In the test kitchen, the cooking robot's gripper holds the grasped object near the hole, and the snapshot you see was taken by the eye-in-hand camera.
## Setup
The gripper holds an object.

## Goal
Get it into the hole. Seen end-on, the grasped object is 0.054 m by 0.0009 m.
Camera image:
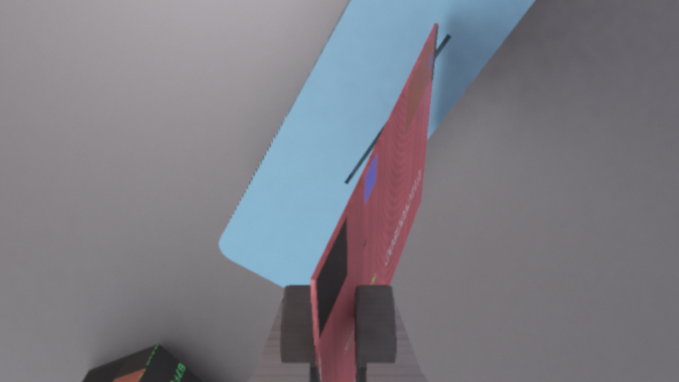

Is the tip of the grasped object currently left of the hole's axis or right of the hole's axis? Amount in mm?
9.4 mm right

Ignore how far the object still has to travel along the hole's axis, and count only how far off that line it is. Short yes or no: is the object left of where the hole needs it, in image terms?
No

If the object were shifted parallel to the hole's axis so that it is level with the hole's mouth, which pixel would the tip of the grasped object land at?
[428, 115]

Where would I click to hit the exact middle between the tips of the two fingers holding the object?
[338, 299]

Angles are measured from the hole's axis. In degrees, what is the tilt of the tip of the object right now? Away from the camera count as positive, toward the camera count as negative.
-3.6°

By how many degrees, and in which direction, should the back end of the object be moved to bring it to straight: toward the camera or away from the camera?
3.6°, toward the camera

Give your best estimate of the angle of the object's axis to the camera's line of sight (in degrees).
34.6

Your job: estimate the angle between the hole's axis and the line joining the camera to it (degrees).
31.2

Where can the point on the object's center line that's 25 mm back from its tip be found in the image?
[403, 178]

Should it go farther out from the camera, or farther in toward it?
Farther out from the camera, 3.2 mm.

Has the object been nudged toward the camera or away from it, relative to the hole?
Toward it

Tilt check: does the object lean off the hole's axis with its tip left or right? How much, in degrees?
5.8 degrees right

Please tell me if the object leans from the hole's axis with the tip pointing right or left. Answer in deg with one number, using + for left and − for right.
-5.8

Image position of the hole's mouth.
[392, 117]

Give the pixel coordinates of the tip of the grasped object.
[427, 121]

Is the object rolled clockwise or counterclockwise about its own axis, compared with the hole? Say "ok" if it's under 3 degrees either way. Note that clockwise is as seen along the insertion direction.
counterclockwise

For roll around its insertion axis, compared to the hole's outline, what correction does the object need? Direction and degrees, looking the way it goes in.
Clockwise 28.0°
